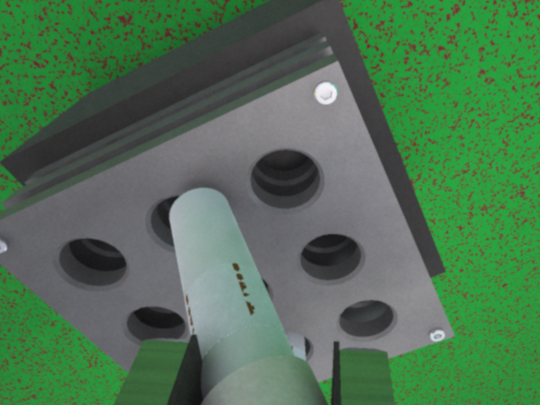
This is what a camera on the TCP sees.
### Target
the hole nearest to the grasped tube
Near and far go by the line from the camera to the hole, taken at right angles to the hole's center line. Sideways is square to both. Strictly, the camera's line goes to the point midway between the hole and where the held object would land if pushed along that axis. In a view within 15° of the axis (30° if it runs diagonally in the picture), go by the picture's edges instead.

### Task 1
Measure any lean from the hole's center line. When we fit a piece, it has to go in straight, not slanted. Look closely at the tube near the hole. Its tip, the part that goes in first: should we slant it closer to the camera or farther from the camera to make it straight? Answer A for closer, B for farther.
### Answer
A
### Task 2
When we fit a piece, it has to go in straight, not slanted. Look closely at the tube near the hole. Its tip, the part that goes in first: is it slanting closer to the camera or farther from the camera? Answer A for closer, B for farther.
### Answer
B
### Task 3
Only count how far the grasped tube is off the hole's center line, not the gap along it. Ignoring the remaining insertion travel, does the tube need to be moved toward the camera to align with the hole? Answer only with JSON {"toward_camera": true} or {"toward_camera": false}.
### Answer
{"toward_camera": false}
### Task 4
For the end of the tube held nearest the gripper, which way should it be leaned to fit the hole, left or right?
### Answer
left
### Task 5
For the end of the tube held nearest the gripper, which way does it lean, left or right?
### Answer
right
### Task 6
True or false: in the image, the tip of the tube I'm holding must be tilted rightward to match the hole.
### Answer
True
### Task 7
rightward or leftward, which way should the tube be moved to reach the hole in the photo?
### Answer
leftward
